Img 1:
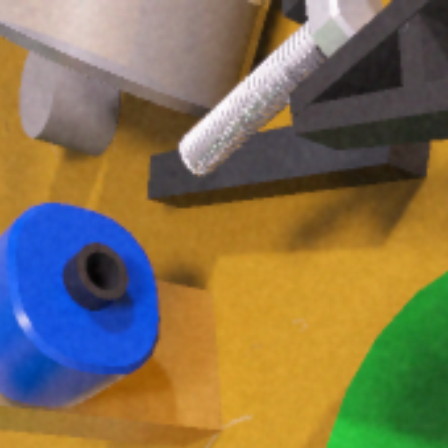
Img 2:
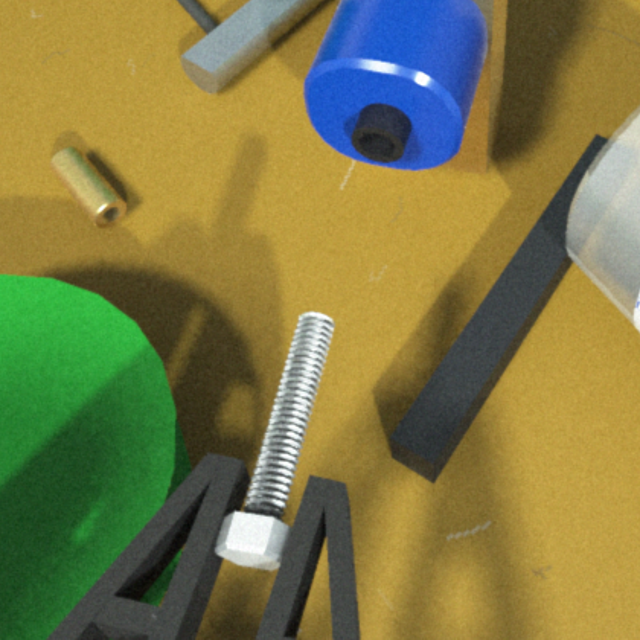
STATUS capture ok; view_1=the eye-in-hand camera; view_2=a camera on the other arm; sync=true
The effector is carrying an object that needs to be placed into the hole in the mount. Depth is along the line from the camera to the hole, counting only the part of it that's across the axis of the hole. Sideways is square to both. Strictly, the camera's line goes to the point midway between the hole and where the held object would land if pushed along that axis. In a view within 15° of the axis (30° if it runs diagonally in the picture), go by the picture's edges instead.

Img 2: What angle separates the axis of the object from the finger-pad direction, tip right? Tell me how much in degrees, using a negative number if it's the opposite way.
-3
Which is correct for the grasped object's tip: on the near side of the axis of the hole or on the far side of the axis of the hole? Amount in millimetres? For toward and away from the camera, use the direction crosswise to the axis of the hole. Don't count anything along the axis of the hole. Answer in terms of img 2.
near side, 3.8 mm
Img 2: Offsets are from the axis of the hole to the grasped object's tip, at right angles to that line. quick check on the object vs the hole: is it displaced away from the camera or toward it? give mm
toward the camera, 3.8 mm
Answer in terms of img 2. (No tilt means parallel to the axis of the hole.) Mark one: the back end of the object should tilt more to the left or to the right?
left
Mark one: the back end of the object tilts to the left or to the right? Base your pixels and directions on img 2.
right
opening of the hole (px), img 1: (103,271)
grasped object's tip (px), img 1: (195,156)
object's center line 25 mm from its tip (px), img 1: (329,36)
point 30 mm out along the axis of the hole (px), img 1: (208,185)
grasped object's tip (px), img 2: (317,320)
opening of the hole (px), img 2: (377,145)
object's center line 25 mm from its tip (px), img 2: (262,515)
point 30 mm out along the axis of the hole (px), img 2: (317,311)
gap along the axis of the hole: 33.1 mm
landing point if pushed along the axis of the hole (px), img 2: (384,132)
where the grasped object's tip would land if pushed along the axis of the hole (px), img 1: (80,257)
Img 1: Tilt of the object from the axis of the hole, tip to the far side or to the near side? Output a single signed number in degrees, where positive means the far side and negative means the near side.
-4
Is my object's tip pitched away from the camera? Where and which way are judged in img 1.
No.
